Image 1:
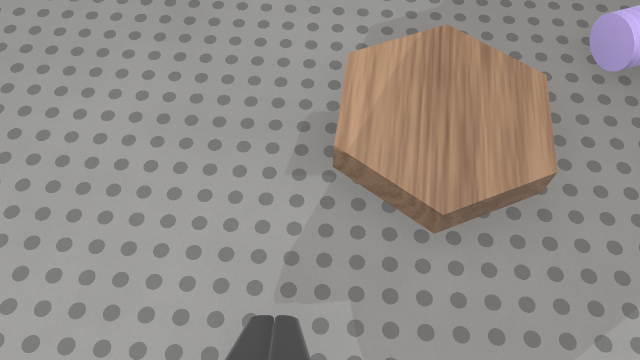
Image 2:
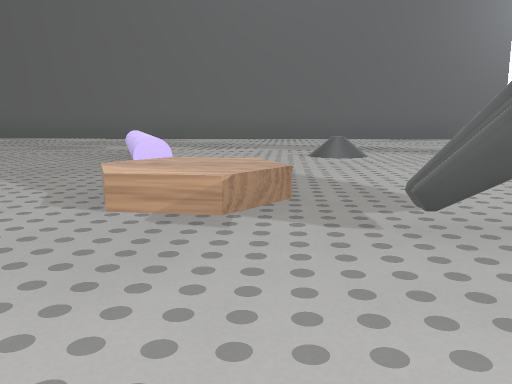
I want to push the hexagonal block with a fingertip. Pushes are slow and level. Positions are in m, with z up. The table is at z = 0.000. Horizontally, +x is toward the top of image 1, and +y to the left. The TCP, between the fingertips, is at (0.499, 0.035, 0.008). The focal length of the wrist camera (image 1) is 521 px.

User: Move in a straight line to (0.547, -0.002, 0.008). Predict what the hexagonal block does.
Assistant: It slides along with almost no turn.

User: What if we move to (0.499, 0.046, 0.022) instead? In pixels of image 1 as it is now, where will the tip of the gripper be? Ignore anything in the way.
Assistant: (222, 307)

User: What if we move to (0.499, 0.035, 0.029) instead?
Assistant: (268, 296)

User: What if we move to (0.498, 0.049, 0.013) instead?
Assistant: (217, 322)

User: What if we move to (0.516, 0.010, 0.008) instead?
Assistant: (373, 261)

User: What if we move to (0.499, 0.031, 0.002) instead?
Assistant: (291, 330)

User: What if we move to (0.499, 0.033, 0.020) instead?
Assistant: (283, 309)
